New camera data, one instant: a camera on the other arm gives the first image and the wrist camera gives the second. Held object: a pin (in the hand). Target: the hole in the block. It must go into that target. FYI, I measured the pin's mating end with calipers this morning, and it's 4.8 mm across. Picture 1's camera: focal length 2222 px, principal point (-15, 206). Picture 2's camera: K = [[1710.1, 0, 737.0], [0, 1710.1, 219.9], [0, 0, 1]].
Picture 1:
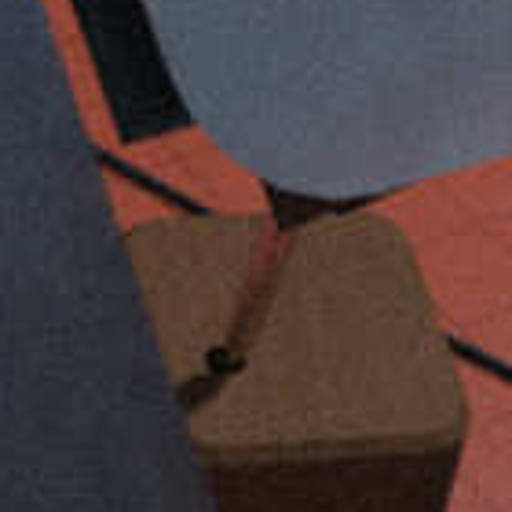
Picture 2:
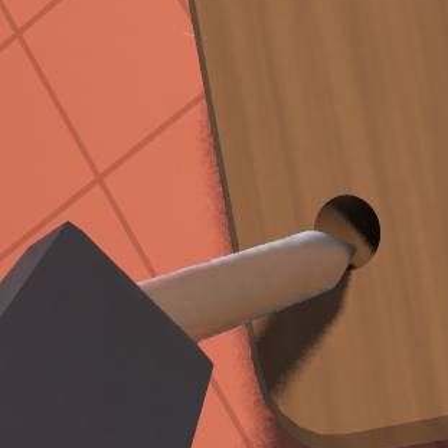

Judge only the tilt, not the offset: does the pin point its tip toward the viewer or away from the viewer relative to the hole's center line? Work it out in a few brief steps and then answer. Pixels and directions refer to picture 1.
Tip at (229, 365)
20 mm back along its center line: (263, 278)
If it were straight, that would be at (244, 263)
The difference has a component of 10.6 px toward the viewer
At about 5.13 px/mm, that's 10.6 / 5.13 = 2.1 mm
Its back end leans asin(2.1 / 20) = 6° that way, so its tip points away from the viewer
Final answer: Away
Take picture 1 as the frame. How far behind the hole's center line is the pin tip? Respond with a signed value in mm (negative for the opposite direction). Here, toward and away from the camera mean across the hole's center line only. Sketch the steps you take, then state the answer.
Picture 1: tip at (229, 365), hole at (224, 359)
Picture 2: tip at (352, 248), hole at (346, 232)
Let g be the gap along the axis, d the offset away from picture 1's camera, and s the offset to the right in picture 1
s ≈ 0.7 mm
In picture 1 it looks -0.7 mm out along the axis: 0.7 g + 0.72 d = -0.7
In picture 2 it looks 1.3 mm across the axis (down is positive): -0.99 d + 0.13 s = 1.3
Solving: g = 0.3 mm, d = -1.2 mm
Final answer: -1.2
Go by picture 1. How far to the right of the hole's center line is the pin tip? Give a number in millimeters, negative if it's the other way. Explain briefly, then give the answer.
Tip at (229, 365), hole at (224, 359)
Gap along the axis ≈ 0.2 mm
Pushed straight in, it lands at (229, 366)
Its miss has a component of 5.4 px to the right
Scale that way ≈ 7.19 px/mm
Offset = 5.4 / 7.19 = 0.8 mm
Final answer: 0.8
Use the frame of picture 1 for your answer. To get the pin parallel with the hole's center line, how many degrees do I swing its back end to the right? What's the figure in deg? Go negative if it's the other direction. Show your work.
Tip at (229, 365)
20 mm back along its center line: (263, 278)
If it were straight, that would be at (244, 263)
The difference has a component of 20.6 px to the right
At about 7.56 px/mm, that's 20.6 / 7.56 = 2.7 mm
Its back end leans asin(2.7 / 20) = 8° that way, so its tip points to the left
Final answer: -8
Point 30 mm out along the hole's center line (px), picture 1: (248, 203)
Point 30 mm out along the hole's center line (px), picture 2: (97, 240)
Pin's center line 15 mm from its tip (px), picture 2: (267, 278)
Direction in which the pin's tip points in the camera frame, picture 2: [0.18, -0.13, 0.97]
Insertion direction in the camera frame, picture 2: [0.31, -0.01, 0.95]
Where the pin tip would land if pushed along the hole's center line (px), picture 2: (353, 248)
